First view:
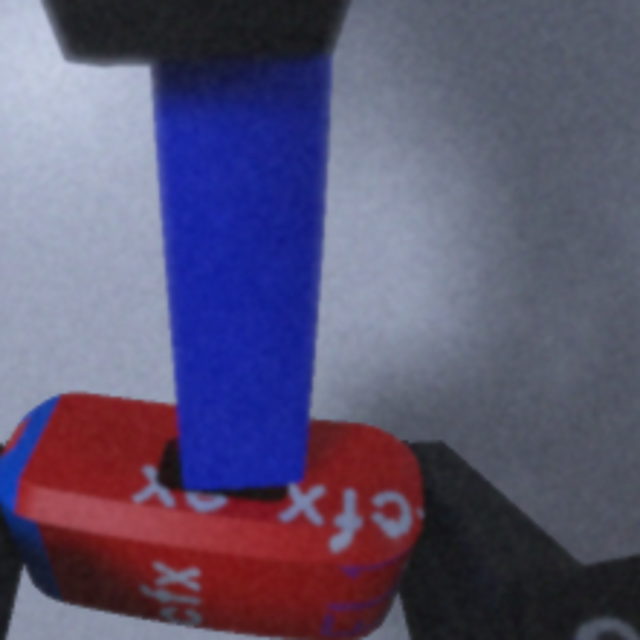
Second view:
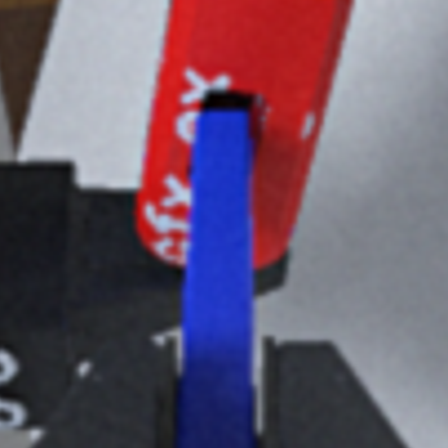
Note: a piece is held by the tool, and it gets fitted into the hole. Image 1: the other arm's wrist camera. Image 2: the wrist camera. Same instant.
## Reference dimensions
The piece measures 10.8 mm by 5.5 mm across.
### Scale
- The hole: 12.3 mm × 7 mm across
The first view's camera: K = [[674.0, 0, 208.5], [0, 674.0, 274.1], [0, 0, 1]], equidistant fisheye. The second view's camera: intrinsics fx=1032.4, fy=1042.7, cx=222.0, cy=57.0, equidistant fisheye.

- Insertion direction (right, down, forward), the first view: [0.01, 0.85, 0.53]
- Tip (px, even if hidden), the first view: (242, 468)

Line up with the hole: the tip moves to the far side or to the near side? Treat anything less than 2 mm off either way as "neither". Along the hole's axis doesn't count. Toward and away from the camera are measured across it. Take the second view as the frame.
neither

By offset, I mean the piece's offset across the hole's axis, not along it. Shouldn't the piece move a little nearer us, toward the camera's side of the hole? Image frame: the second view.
Yes
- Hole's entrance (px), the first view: (225, 468)
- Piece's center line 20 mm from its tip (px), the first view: (242, 288)

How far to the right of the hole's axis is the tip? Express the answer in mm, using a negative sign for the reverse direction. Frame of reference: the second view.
-0.3

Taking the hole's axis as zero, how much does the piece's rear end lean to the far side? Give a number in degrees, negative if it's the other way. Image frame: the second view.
-1
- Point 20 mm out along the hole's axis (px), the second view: (227, 260)
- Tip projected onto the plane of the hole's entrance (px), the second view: (223, 153)

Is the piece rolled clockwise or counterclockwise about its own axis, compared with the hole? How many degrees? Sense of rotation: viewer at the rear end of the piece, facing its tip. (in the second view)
13 degrees counterclockwise
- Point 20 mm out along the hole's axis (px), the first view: (225, 287)
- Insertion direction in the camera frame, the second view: [0.00, -0.46, 0.89]
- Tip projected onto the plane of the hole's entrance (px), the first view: (242, 469)
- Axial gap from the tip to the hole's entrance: 0.3 mm
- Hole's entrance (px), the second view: (226, 141)
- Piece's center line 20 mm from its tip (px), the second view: (222, 273)
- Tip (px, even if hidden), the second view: (223, 155)

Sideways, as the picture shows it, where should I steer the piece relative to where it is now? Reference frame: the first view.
Further left

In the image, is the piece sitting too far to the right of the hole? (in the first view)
Yes
